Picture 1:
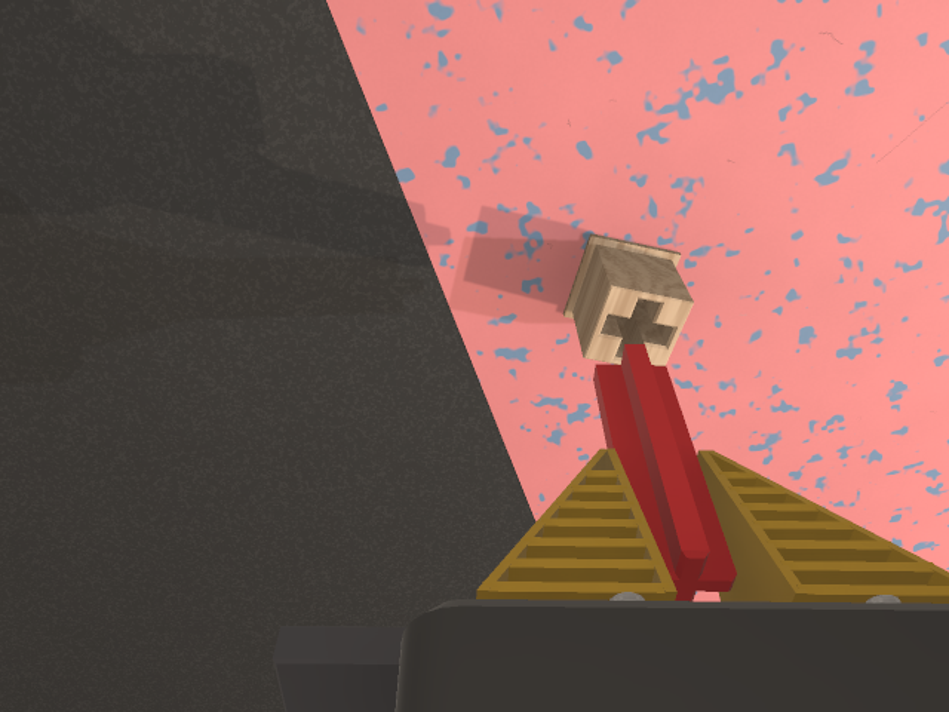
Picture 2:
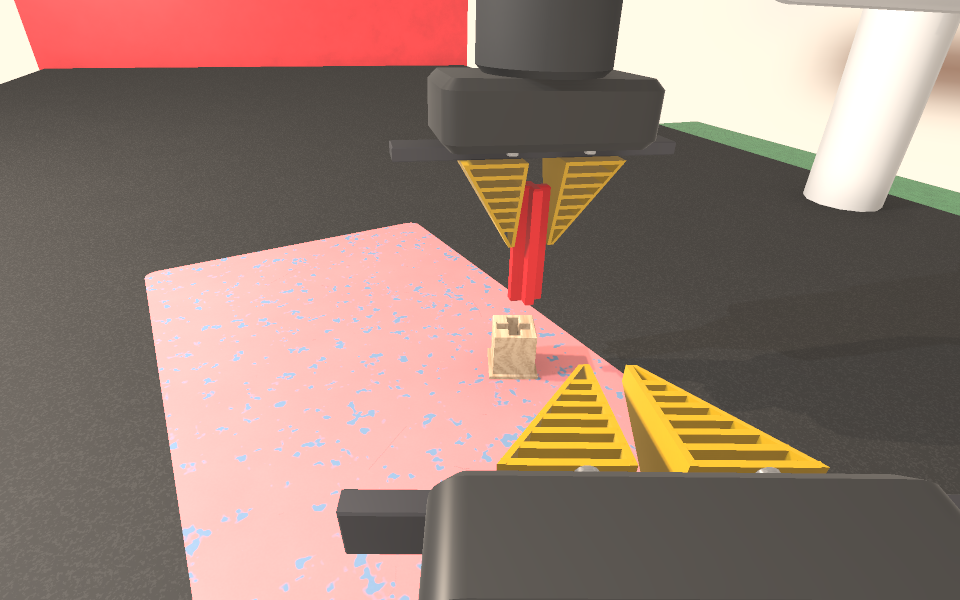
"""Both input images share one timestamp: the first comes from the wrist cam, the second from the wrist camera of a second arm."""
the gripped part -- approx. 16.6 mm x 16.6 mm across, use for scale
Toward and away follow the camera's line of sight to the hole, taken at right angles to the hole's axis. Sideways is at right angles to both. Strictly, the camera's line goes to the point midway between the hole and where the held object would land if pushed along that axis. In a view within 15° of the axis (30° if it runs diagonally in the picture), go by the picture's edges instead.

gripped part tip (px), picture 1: (628, 370)
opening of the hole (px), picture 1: (637, 331)
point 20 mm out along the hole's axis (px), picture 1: (654, 377)
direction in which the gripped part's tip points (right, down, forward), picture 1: [0.00, -0.59, 0.80]
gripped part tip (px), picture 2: (524, 298)
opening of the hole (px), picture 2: (514, 325)
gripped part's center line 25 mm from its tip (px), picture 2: (527, 254)
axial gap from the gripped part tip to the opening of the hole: 14.8 mm
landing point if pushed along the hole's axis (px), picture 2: (522, 322)
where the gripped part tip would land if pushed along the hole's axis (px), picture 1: (617, 337)
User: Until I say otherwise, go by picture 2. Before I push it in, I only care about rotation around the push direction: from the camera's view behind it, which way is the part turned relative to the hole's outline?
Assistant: Counterclockwise
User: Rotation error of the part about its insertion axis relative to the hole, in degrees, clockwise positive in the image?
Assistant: -12
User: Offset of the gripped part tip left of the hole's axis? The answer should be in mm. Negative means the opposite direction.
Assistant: -4.0
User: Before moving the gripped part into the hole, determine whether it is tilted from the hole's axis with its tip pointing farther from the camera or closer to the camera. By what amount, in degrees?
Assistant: 3° closer
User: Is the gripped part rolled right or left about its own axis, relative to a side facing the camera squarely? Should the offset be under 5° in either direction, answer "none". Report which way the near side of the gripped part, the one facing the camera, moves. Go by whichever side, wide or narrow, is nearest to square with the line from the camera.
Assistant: right
